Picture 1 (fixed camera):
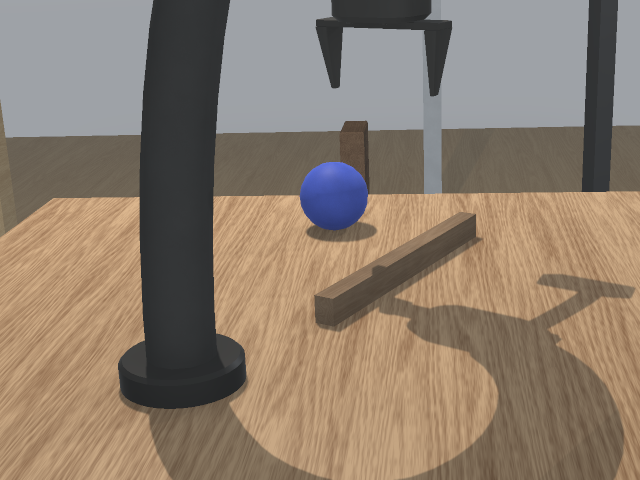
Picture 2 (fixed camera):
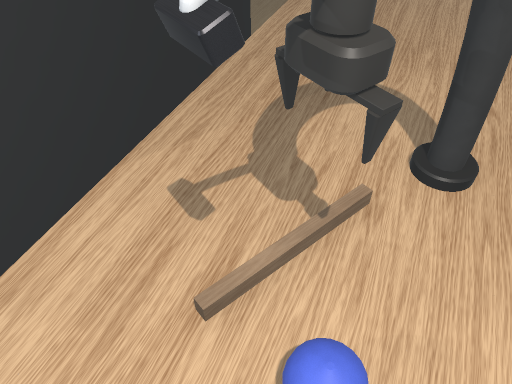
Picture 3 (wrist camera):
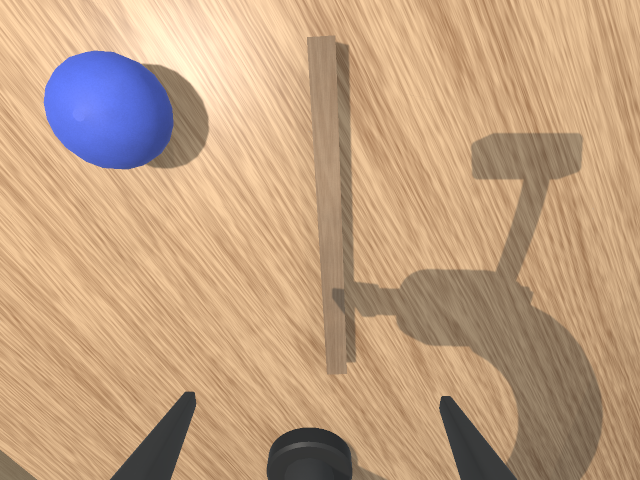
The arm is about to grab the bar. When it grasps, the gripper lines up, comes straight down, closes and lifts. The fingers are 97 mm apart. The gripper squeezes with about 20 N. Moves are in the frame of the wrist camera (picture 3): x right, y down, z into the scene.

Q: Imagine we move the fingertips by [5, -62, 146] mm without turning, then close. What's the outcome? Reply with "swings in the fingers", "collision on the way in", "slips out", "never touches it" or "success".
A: success
